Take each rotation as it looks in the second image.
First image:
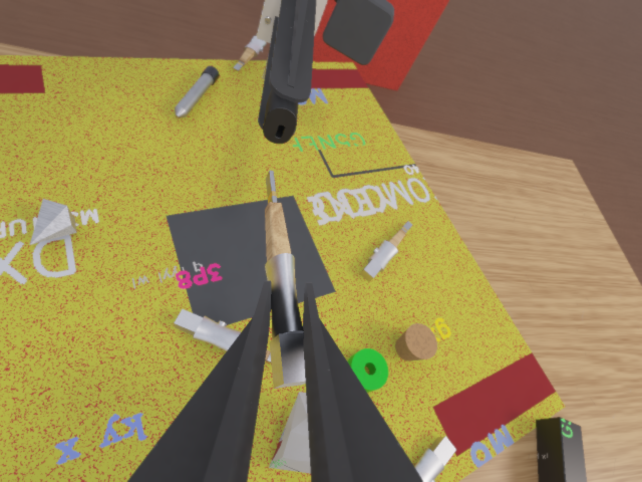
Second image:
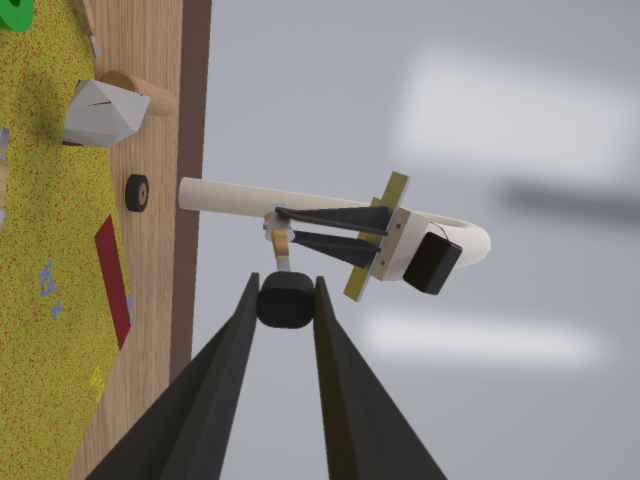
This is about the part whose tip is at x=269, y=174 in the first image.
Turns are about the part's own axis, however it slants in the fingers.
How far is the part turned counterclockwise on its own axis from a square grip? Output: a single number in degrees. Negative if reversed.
18
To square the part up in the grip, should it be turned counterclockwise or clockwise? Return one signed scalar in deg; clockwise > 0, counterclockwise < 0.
18
